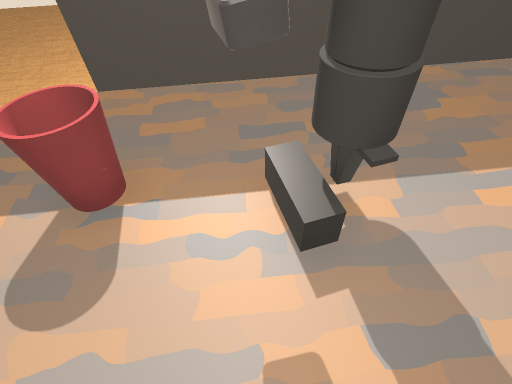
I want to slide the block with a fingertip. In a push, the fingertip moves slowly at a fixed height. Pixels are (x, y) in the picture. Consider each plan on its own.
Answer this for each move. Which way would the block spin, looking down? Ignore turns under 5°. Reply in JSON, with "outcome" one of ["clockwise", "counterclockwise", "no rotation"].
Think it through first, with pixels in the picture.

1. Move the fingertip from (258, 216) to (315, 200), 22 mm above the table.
Center of mass: (299, 191)
Looking along the push, its line passes 16 mm right of the center of mass.
Pushing on the right turns it counterclockwise.
Answer: {"outcome": "counterclockwise"}

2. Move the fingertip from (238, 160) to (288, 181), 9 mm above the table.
Center of mass: (299, 191)
Looking along the push, its line passes 16 mm left of the center of mass.
Pushing on the left turns it clockwise.
Answer: {"outcome": "clockwise"}

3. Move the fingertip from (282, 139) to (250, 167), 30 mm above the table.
Center of mass: (299, 191)
Looking along the push, its line passes 47 mm right of the center of mass.
Pushing on the right turns it counterclockwise.
Answer: {"outcome": "counterclockwise"}

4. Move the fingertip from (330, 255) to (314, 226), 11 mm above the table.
Center of mass: (299, 191)
The line of the push goes through the center of mass.
That leaves almost no lever to turn it.
Answer: {"outcome": "no rotation"}

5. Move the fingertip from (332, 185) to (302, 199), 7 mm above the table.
Center of mass: (299, 191)
Looking along the push, its line passes 1 mm left of the center of mass.
That leaves almost no lever to turn it.
Answer: {"outcome": "no rotation"}
